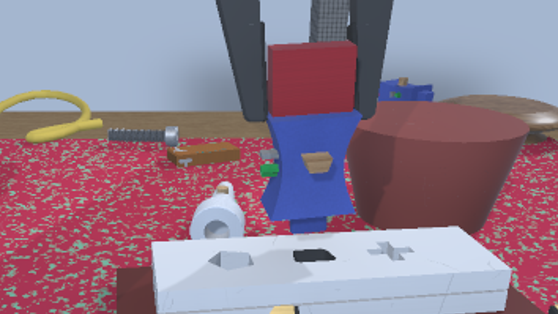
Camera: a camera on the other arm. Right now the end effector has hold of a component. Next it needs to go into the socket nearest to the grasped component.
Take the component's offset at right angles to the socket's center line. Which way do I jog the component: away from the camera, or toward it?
toward
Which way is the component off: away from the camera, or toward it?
away
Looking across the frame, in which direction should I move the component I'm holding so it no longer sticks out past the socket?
To the right.
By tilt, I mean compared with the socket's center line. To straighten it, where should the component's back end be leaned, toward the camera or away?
It should be leaned away from the camera.
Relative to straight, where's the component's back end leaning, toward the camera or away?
It's leaning toward the camera.
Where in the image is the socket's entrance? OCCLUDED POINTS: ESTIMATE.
x=312, y=255
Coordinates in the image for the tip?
x=306, y=227
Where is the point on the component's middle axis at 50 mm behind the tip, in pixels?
x=311, y=76
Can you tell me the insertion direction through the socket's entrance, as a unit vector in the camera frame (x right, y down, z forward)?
[-0.02, 0.92, 0.38]
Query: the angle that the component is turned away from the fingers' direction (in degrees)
25 degrees
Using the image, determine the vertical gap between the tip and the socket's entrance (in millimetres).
6.3 mm
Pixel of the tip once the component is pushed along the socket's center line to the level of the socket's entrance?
x=305, y=245
